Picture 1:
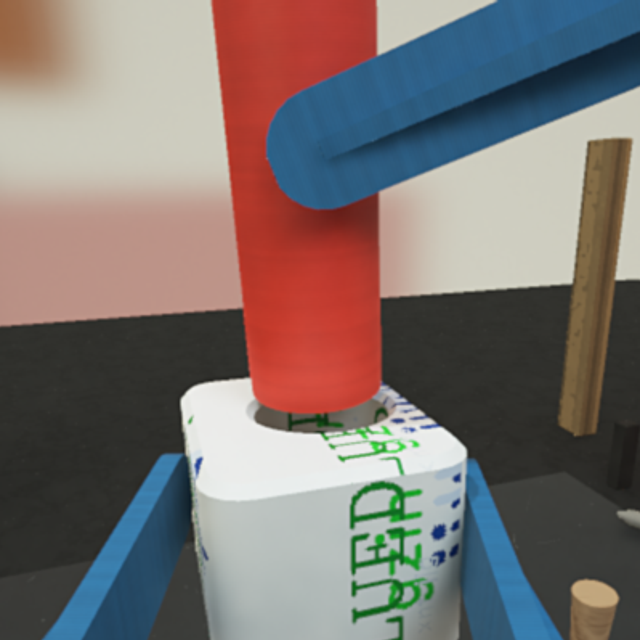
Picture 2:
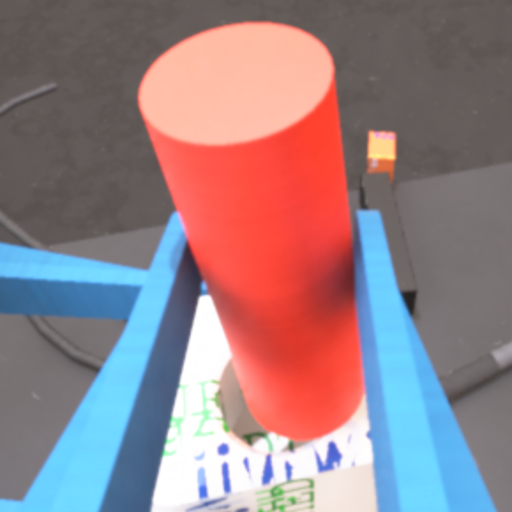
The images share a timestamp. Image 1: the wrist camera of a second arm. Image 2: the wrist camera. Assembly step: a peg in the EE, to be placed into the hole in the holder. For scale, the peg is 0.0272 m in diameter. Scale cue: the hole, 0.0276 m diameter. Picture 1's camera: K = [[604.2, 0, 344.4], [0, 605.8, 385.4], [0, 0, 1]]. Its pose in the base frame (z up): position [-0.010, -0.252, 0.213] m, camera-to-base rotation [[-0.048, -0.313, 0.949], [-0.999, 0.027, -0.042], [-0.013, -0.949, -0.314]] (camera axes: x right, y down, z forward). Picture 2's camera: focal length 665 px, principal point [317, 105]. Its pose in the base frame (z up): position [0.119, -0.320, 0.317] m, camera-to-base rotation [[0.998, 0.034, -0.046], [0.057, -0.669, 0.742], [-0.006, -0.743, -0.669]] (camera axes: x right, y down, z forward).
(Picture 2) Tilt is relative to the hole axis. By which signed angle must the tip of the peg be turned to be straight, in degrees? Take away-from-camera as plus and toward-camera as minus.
+2°
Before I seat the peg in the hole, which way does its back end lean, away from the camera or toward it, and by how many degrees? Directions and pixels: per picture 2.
Away from the camera, by 2 degrees.
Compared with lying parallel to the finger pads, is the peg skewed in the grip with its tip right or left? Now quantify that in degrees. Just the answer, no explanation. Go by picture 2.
Right, 7°
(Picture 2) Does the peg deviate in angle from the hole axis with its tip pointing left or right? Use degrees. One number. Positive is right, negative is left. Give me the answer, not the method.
6
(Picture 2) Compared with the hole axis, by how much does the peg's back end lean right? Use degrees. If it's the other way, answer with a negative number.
-6
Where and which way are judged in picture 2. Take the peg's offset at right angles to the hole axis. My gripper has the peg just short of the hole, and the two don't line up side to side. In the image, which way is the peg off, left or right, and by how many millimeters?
Right, 6 mm
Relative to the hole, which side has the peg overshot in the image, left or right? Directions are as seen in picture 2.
Right
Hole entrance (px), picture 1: [321, 405]
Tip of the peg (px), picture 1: [316, 384]
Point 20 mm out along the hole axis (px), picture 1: [318, 308]
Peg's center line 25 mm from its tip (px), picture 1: [309, 267]
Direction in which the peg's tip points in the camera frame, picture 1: [0.03, 0.91, 0.41]
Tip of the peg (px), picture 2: [305, 377]
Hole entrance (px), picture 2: [278, 385]
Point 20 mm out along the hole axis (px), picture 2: [275, 339]
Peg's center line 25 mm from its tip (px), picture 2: [291, 314]
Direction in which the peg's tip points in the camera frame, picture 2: [0.10, 0.76, 0.64]
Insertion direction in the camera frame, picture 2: [-0.01, 0.75, 0.67]
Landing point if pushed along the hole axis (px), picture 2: [305, 383]
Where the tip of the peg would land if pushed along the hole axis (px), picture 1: [317, 396]
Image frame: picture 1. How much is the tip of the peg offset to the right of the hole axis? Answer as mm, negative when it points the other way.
-1
